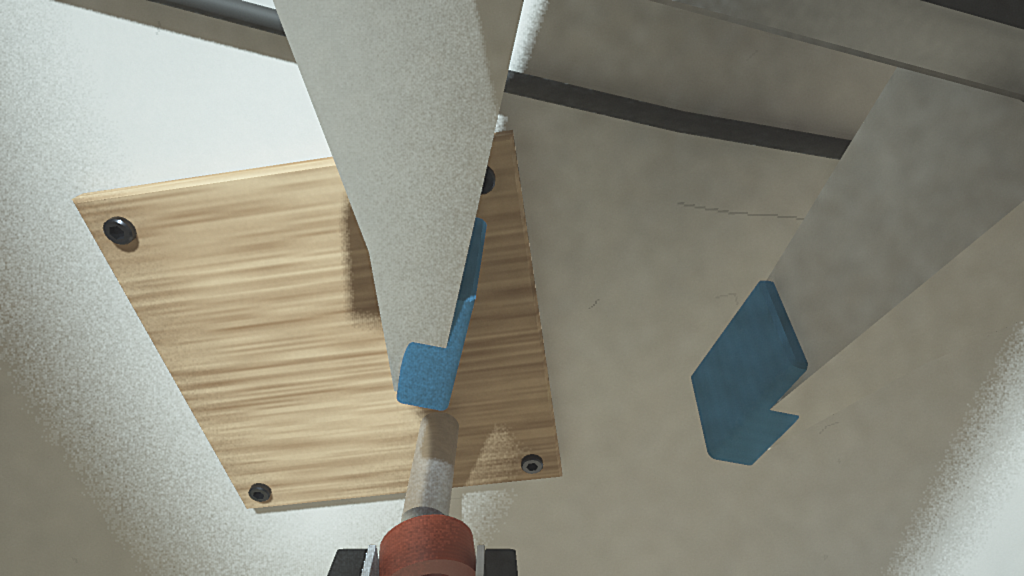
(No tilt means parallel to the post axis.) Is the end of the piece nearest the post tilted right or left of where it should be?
left
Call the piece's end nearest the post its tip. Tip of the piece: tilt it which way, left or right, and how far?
11° to the right
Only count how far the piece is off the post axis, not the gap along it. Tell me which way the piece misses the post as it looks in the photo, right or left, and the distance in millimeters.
Right, 1 millimeter
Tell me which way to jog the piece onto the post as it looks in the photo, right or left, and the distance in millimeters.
Left, 1 millimeter
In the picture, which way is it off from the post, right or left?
right
